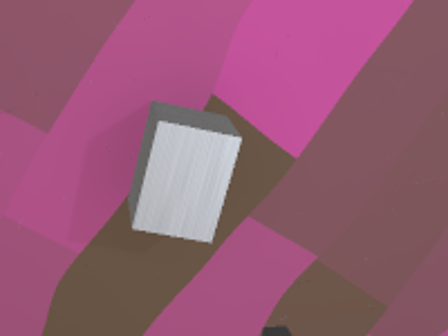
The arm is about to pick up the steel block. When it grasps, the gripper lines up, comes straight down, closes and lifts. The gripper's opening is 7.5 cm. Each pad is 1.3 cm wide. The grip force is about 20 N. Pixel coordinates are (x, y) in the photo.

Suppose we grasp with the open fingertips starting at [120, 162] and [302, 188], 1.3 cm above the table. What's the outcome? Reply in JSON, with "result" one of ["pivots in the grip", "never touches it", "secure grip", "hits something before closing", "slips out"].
{"result": "secure grip"}
